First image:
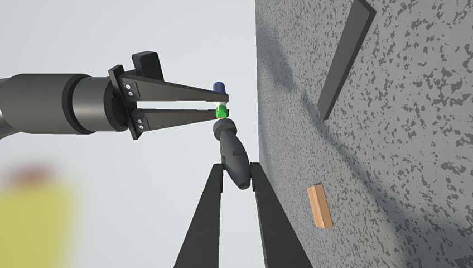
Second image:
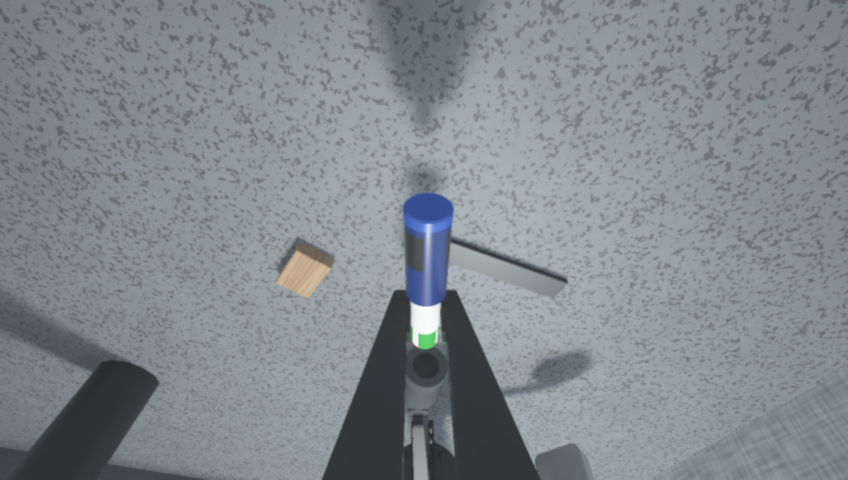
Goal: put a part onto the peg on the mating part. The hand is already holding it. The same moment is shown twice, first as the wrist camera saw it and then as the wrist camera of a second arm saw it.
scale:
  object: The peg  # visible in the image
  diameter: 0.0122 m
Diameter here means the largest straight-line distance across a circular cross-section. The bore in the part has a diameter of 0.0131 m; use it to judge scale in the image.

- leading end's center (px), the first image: (223, 127)
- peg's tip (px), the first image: (222, 115)
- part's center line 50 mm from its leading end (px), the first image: (237, 166)
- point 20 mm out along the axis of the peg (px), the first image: (223, 126)
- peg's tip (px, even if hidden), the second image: (424, 339)
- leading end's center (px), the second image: (426, 365)
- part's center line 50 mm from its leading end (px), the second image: (417, 397)
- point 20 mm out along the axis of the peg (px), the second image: (423, 362)
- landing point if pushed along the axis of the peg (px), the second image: (427, 338)
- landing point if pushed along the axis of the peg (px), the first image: (222, 114)

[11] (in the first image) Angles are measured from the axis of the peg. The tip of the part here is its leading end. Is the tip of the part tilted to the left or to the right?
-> The tip is tilted to the left.

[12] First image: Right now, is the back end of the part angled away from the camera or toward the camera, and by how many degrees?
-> Away from the camera, 5.4 degrees

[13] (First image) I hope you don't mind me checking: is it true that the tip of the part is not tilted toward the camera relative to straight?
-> No

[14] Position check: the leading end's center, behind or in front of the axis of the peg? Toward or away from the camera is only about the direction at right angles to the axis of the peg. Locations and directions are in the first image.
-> in front
